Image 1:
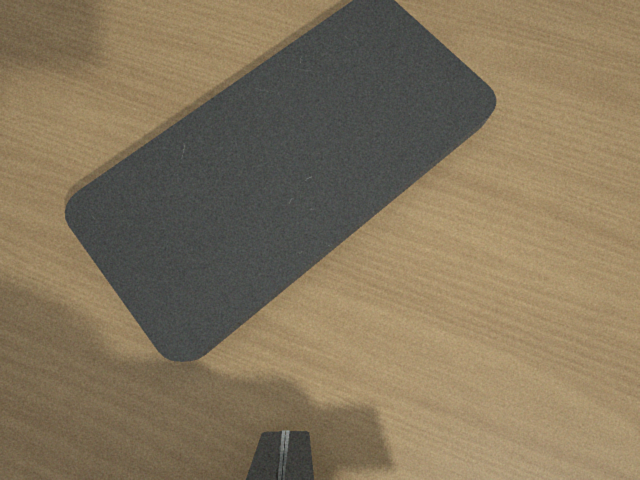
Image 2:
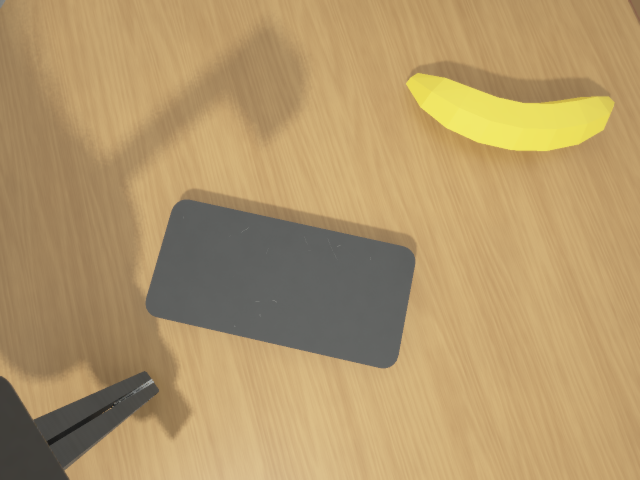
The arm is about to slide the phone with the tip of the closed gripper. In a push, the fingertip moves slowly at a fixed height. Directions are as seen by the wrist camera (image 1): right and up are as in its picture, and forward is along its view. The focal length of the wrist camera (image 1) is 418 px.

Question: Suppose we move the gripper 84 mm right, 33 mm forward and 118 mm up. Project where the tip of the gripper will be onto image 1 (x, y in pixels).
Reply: (523, 68)

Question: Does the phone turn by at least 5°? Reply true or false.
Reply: false

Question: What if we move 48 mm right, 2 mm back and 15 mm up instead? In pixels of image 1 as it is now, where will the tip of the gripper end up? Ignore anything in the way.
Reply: (457, 386)
